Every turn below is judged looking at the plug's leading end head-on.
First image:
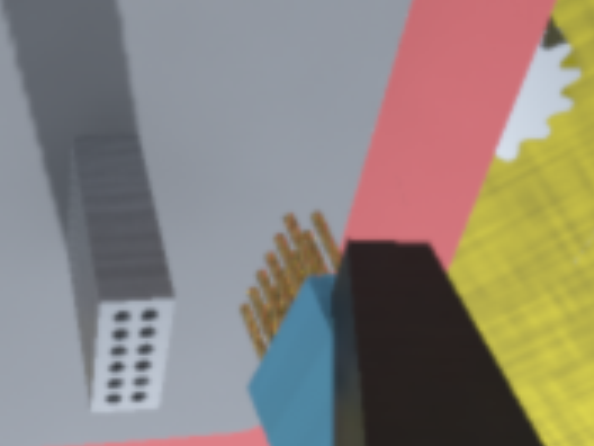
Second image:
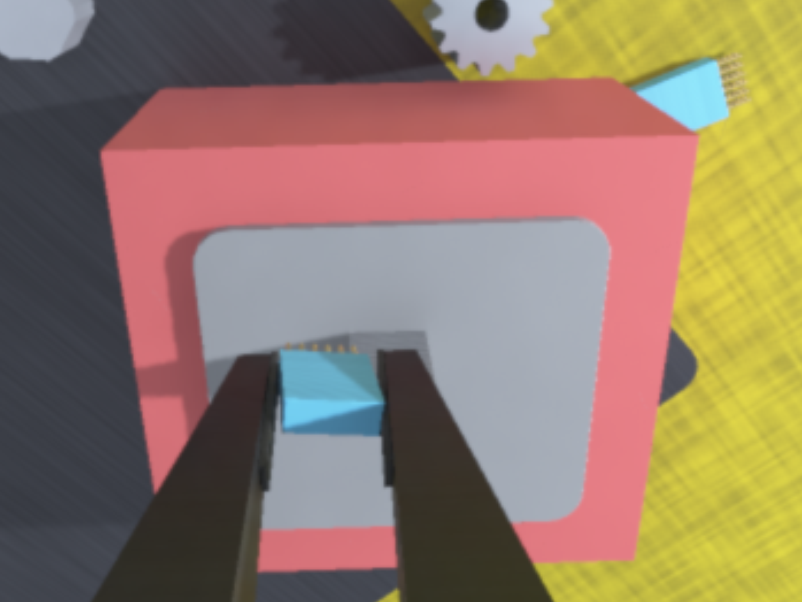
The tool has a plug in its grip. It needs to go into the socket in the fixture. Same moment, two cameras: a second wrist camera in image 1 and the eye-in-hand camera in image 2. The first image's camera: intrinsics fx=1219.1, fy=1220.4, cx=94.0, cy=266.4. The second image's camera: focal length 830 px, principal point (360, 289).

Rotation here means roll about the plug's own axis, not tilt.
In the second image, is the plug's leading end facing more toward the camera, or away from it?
away

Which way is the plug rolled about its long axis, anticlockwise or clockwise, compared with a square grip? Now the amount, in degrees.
anticlockwise, 7°

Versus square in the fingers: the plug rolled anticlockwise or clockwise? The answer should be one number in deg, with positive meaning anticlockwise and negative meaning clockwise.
7
